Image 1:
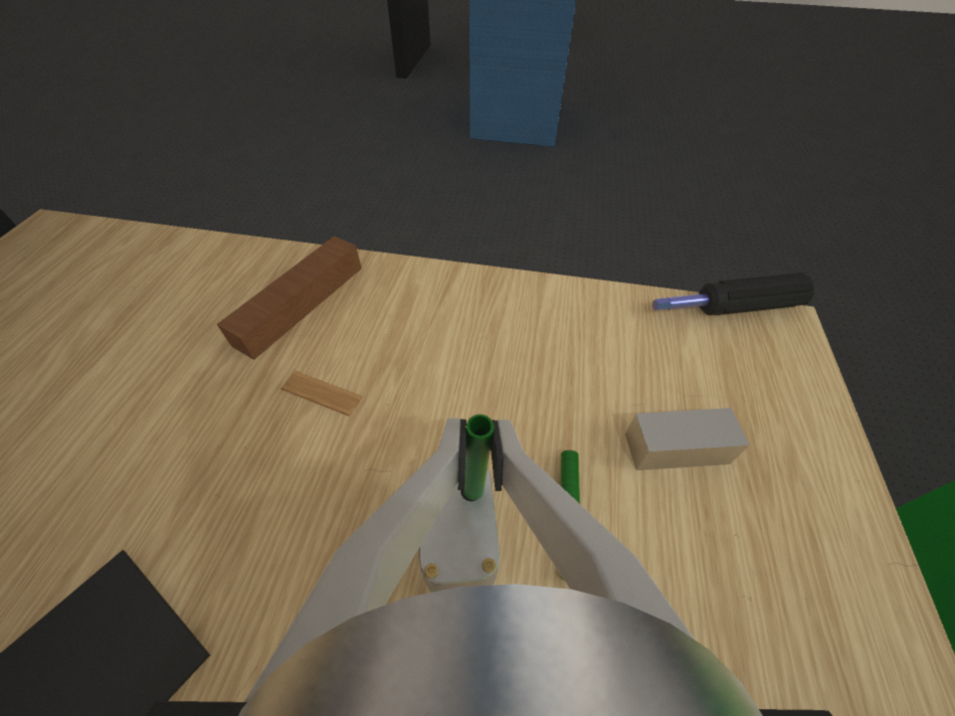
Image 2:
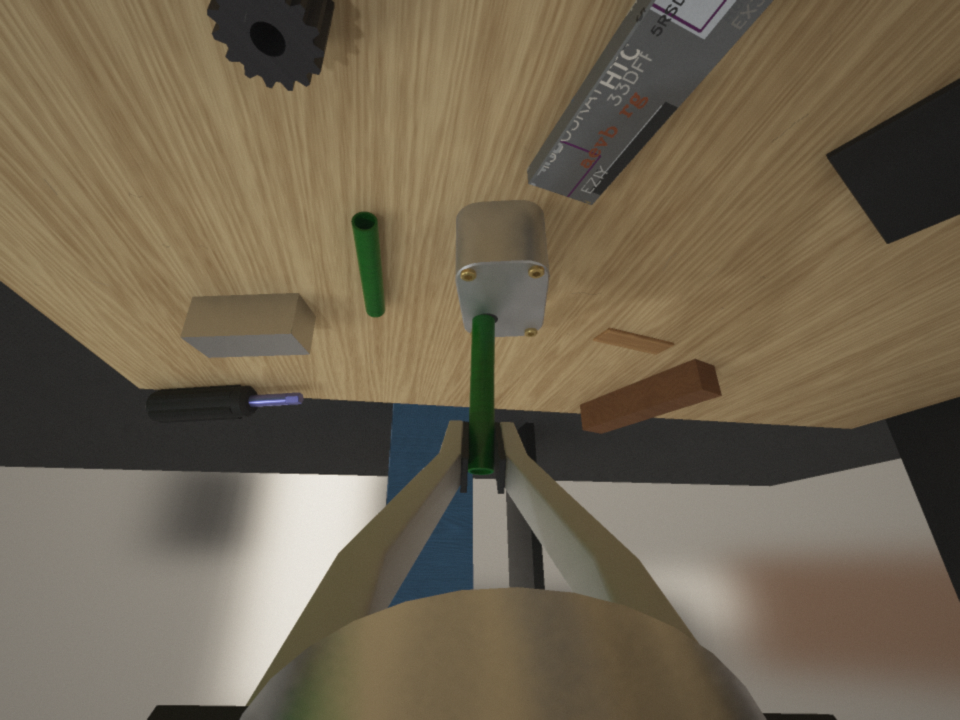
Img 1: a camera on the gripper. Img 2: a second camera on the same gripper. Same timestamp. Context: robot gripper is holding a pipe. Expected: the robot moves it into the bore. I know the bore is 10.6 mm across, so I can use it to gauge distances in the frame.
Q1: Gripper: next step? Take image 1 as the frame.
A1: Swing the pipe's back end 2° farther from the camera, pivoting on its tip. Move the pipe 1.2 mm left. Then push it straight in.
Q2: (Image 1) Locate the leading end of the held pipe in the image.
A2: (473, 489)
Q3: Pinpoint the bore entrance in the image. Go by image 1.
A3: (471, 490)
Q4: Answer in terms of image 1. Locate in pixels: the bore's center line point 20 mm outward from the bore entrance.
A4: (471, 473)
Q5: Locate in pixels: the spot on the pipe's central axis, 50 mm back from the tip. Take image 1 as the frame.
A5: (478, 445)
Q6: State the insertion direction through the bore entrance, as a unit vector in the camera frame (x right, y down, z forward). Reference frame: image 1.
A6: [-0.01, 0.62, 0.78]
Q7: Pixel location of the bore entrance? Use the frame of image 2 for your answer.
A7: (486, 319)
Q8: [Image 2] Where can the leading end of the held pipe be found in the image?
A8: (483, 320)
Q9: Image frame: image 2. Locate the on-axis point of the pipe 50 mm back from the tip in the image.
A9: (481, 428)
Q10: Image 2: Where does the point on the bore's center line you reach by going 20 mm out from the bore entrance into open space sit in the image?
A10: (486, 360)
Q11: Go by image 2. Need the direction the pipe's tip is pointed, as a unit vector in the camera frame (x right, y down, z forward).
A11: [0.02, -0.89, 0.46]
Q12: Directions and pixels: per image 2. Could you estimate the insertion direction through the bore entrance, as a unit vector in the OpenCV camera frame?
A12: [-0.01, -0.91, 0.42]
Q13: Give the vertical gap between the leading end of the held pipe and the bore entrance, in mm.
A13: 0.4 mm
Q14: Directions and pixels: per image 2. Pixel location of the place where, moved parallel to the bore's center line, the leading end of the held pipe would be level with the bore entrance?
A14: (483, 319)
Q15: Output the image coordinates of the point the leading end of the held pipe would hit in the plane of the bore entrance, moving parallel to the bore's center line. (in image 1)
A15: (473, 490)
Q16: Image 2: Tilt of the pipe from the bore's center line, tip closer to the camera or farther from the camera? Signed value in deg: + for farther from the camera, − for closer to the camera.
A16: 2
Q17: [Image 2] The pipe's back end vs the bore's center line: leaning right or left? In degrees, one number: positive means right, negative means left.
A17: -2
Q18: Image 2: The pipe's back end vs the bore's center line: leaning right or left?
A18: Left
